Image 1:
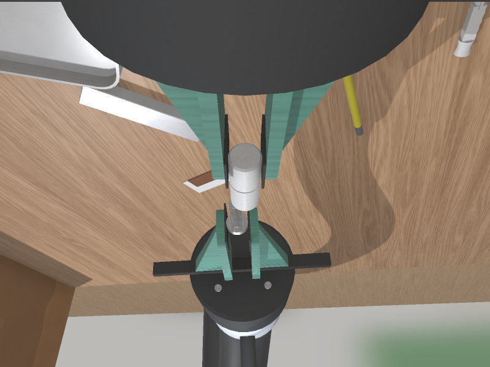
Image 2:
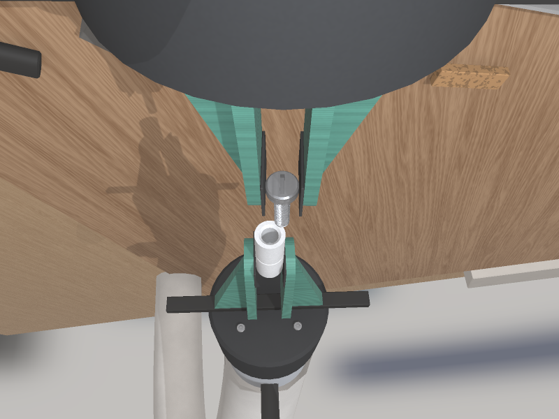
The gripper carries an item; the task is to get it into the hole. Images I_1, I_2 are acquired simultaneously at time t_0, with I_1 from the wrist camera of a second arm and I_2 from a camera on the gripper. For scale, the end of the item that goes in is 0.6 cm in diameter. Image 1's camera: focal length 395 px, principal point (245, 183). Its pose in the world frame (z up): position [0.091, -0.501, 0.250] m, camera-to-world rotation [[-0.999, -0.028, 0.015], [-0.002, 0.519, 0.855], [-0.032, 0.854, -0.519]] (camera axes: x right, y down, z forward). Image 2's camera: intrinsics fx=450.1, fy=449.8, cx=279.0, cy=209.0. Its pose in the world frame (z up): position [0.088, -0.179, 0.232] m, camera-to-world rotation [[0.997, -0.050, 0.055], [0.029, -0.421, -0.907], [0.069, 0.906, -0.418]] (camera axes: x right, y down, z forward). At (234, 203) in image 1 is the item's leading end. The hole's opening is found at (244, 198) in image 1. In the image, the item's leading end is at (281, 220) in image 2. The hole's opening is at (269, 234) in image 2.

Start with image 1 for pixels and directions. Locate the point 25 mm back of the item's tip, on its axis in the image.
(237, 223)
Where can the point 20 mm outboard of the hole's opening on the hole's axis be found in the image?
(244, 216)
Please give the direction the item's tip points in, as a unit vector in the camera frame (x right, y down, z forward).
[-0.03, -0.47, -0.88]
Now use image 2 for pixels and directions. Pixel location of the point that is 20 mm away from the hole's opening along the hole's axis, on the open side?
(270, 211)
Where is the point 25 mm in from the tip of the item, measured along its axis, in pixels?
(282, 187)
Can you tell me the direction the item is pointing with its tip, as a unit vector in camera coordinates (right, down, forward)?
[0.00, 0.47, 0.88]
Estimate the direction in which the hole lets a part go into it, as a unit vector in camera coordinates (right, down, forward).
[-0.02, 0.47, 0.88]
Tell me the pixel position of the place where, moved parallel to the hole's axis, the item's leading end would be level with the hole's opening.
(281, 230)
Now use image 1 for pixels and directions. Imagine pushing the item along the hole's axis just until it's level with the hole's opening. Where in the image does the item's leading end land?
(234, 194)
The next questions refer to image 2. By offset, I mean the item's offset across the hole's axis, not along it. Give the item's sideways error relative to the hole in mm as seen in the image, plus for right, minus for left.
+4.5 mm
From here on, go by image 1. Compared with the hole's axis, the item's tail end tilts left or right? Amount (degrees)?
Right, 1 deg
